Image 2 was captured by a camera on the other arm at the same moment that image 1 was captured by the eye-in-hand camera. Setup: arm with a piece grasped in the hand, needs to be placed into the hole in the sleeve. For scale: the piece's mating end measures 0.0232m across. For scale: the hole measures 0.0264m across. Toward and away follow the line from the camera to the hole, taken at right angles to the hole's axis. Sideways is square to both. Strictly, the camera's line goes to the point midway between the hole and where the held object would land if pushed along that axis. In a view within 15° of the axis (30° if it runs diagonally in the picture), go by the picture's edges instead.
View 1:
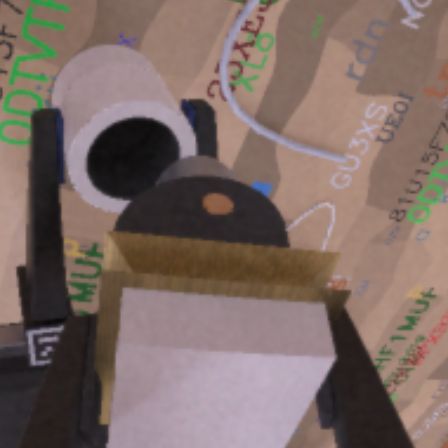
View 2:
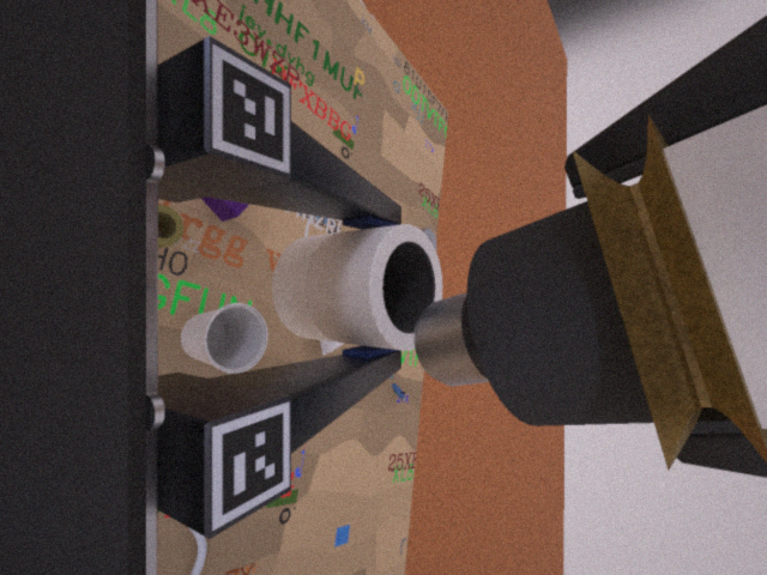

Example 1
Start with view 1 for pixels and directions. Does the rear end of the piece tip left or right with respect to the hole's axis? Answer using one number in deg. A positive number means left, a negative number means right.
+16
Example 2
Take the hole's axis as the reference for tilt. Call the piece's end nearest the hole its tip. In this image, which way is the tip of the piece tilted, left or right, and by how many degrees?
Right, 16 degrees
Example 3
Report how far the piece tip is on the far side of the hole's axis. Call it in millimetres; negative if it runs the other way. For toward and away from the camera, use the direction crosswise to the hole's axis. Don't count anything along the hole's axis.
+9.4
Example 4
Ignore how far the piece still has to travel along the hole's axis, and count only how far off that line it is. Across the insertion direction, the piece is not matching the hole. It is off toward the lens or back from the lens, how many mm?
Back from the lens, 9.4 mm.
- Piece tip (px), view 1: [197, 183]
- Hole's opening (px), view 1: [133, 160]
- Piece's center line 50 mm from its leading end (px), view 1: [203, 323]
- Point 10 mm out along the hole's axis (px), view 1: [141, 178]
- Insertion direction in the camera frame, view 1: [-0.28, -0.58, 0.77]
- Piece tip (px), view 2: [437, 344]
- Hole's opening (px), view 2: [411, 287]
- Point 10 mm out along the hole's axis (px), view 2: [440, 287]
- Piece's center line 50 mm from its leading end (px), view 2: [642, 301]
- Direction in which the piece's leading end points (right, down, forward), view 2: [-0.70, 0.26, 0.67]
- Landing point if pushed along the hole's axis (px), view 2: [406, 341]
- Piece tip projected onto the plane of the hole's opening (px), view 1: [186, 163]
